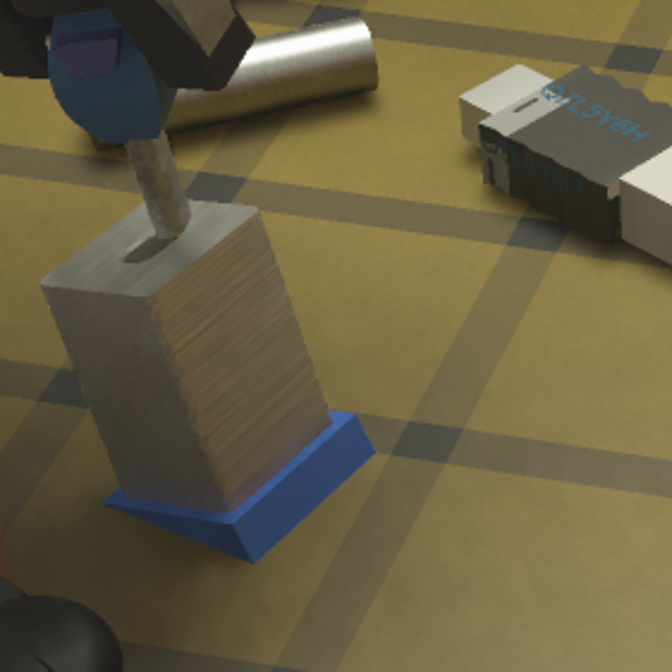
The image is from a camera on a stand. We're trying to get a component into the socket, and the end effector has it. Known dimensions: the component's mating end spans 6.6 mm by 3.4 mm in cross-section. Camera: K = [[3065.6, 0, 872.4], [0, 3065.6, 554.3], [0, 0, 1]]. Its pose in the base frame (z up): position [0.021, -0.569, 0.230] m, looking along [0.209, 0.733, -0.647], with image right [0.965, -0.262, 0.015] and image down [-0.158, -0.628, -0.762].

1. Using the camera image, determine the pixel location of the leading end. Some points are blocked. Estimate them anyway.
(174, 225)
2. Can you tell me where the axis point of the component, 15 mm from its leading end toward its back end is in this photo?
(134, 105)
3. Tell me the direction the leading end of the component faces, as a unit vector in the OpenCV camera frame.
[0.17, 0.81, 0.56]
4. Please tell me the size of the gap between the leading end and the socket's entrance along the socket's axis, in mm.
2.9
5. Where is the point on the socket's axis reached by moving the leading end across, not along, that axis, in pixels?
(141, 222)
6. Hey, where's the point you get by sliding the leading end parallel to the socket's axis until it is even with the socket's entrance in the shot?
(182, 248)
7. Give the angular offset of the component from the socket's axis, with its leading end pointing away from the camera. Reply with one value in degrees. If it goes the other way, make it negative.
2
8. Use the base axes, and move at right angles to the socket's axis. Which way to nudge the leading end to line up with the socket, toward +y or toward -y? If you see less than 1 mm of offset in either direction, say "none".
+y
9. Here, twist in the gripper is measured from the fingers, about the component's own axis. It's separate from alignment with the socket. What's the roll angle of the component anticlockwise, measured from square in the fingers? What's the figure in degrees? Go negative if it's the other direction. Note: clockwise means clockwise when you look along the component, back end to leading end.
28
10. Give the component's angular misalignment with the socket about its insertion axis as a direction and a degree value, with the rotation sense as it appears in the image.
anticlockwise 28 deg
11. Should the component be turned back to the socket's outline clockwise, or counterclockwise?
clockwise
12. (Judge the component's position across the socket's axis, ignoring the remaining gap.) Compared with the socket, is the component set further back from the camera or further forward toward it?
Further forward
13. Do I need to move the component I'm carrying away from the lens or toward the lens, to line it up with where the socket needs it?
I need to move it away from the lens.
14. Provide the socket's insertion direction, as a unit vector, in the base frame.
[0.17, -0.17, -0.97]
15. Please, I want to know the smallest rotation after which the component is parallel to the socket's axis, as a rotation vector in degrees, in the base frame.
[-2, -1, 0]
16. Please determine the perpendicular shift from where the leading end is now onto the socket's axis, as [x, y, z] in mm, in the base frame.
[-3.5, 3.2, -1.2]
